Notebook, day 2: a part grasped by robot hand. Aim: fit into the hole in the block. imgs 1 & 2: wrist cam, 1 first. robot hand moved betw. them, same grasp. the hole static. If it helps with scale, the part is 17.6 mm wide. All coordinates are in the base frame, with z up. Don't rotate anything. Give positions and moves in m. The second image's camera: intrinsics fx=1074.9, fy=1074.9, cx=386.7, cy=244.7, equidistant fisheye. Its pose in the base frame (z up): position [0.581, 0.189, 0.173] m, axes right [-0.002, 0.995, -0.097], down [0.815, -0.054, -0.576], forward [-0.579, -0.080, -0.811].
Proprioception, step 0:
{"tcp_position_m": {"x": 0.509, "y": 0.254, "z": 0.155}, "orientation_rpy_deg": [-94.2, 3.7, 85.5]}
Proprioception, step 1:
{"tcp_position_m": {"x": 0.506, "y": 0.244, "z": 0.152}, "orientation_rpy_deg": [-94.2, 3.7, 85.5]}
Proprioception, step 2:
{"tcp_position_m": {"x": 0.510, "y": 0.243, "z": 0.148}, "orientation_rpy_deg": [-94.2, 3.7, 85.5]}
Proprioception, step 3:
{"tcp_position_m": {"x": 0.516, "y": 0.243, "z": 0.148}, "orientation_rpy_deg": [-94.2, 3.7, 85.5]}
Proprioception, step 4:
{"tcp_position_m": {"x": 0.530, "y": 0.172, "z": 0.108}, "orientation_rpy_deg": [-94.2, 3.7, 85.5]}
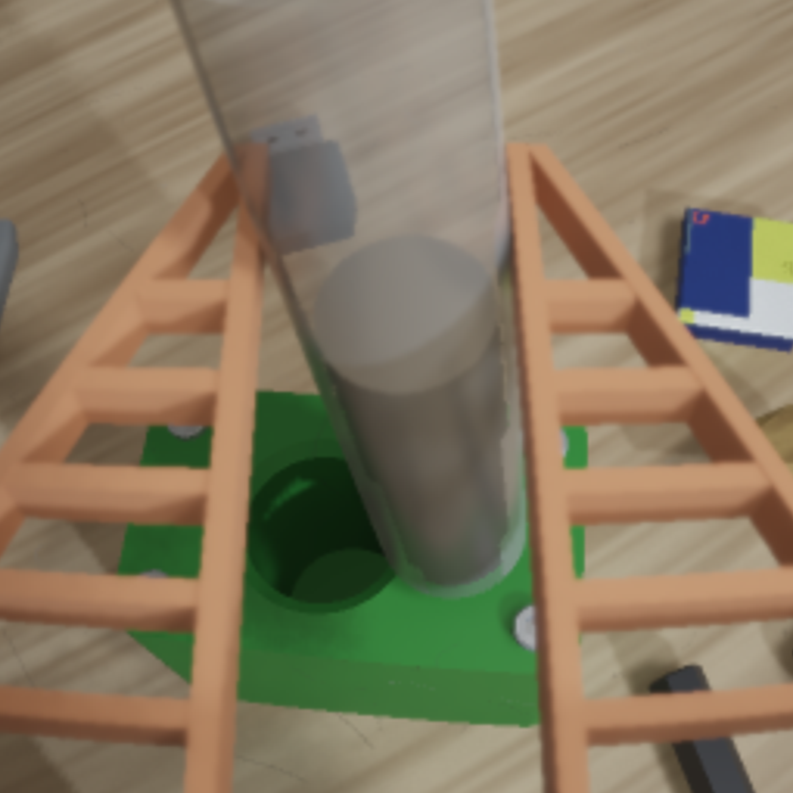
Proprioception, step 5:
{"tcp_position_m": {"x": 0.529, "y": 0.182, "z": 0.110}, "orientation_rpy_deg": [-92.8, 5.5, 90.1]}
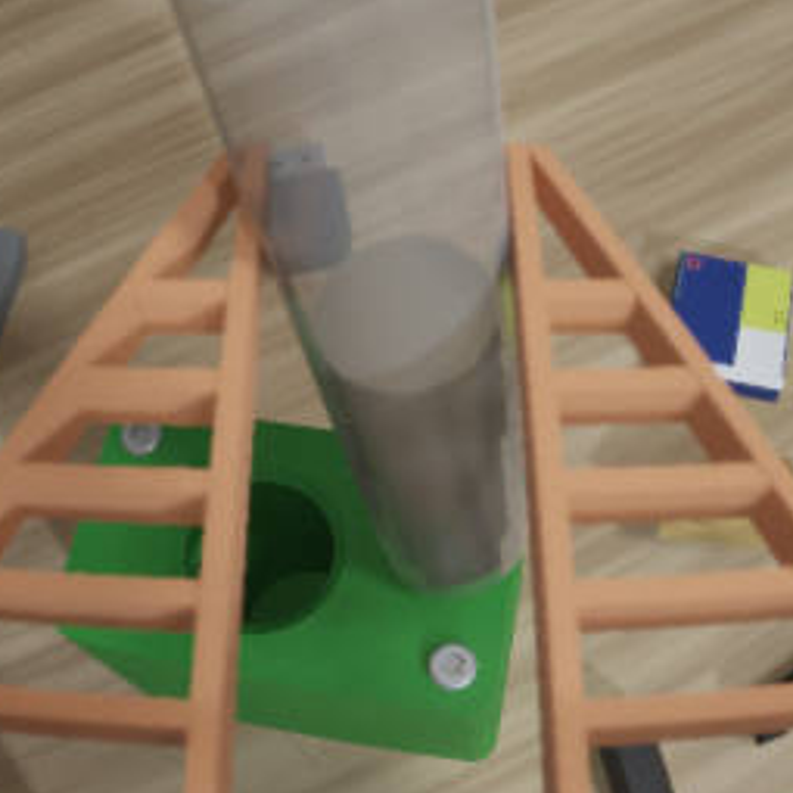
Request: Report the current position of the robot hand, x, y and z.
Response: {"x": 0.529, "y": 0.182, "z": 0.110}
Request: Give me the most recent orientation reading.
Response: [-92.8, 5.5, 90.1]
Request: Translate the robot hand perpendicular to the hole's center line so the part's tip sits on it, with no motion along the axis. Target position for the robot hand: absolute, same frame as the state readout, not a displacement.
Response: {"x": 0.529, "y": 0.156, "z": 0.110}
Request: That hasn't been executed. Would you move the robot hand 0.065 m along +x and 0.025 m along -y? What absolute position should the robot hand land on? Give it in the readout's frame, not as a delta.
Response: {"x": 0.594, "y": 0.157, "z": 0.110}
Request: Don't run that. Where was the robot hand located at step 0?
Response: {"x": 0.509, "y": 0.254, "z": 0.155}
